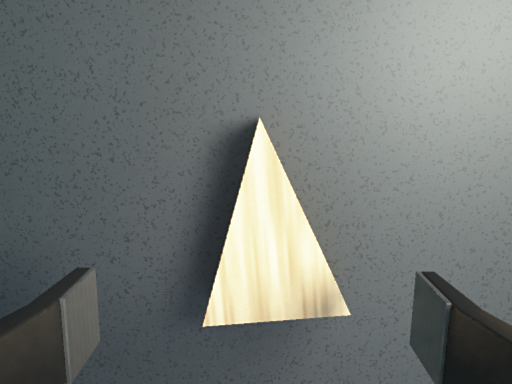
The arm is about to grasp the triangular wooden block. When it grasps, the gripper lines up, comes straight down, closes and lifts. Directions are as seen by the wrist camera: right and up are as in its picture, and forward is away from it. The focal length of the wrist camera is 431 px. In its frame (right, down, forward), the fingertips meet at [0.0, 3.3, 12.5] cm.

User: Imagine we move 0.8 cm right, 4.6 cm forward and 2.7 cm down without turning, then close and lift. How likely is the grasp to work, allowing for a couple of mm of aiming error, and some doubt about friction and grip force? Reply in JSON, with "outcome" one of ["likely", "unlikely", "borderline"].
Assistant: {"outcome": "unlikely"}

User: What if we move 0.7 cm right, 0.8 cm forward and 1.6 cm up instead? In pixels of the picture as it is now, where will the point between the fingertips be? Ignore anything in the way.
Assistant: [277, 248]

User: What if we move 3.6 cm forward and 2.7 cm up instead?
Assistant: [255, 207]

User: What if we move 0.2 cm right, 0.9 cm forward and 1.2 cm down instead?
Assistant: [261, 339]

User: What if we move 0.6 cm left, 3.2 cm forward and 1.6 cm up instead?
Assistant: [238, 239]

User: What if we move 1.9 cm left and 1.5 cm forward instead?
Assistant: [195, 294]

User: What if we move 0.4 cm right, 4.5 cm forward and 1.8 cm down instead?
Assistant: [266, 321]

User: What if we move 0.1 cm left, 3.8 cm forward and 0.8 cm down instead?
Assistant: [253, 300]

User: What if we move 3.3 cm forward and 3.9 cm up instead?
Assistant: [255, 175]
